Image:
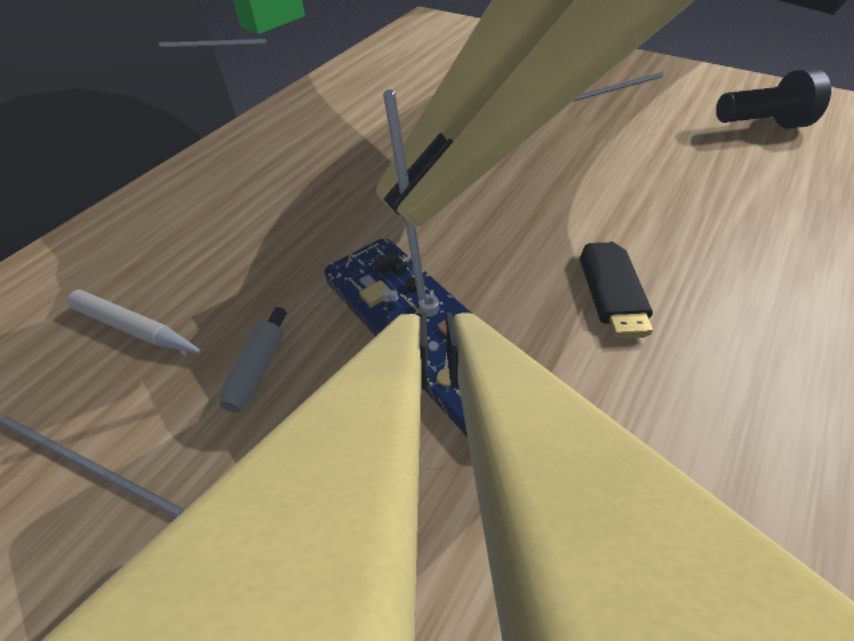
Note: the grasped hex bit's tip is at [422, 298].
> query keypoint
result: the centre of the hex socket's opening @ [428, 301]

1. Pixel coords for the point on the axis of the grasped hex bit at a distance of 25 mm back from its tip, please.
[414, 252]

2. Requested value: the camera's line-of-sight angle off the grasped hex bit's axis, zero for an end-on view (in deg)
40 deg

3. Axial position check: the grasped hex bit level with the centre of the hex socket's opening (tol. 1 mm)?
no

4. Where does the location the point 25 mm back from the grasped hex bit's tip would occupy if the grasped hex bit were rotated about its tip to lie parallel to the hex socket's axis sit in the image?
[419, 249]

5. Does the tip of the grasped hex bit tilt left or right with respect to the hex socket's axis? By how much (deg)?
right, 4 deg

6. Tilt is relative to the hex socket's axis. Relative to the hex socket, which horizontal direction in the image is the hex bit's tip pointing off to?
Right

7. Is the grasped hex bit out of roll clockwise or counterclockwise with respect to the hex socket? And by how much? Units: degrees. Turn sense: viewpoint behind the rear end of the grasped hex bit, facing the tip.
Hard to tell from this view: probably between 25 deg clockwise and 27 deg counterclockwise. I'd look again from closer, or from another side.

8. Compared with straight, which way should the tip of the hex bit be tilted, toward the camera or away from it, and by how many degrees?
Toward the camera, 3°

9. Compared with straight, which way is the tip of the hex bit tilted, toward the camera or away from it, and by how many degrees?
Away from the camera, 3°

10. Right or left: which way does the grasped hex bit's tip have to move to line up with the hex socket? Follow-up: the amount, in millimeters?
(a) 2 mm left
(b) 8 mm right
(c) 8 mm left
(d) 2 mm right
d

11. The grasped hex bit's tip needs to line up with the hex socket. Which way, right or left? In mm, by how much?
right, 2 mm

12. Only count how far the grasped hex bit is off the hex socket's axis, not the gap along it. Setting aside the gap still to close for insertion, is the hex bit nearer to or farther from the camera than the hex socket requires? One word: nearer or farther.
nearer

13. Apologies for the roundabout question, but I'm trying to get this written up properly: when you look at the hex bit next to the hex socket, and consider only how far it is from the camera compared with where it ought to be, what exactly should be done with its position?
Move it farther from the camera

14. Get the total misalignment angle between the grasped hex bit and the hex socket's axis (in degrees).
5 deg
